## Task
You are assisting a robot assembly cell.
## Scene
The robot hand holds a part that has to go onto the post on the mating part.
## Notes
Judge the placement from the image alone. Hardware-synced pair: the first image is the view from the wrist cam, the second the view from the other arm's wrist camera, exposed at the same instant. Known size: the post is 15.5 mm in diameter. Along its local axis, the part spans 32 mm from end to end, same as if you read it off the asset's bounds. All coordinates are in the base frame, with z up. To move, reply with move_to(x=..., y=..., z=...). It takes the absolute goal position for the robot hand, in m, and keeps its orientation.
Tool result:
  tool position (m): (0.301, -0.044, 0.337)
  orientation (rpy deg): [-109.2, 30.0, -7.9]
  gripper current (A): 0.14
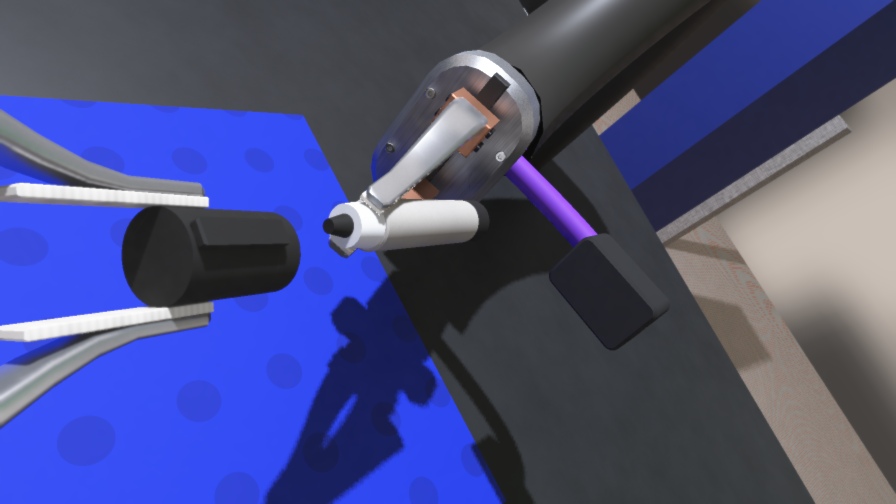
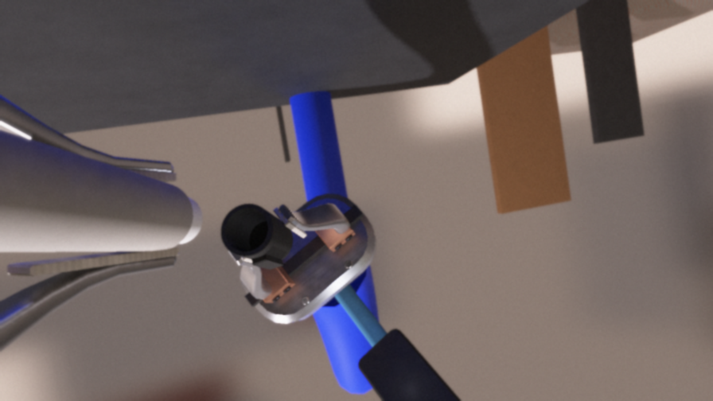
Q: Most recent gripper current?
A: 0.14 A
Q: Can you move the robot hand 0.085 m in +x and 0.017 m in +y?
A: move_to(x=0.386, y=-0.027, z=0.337)
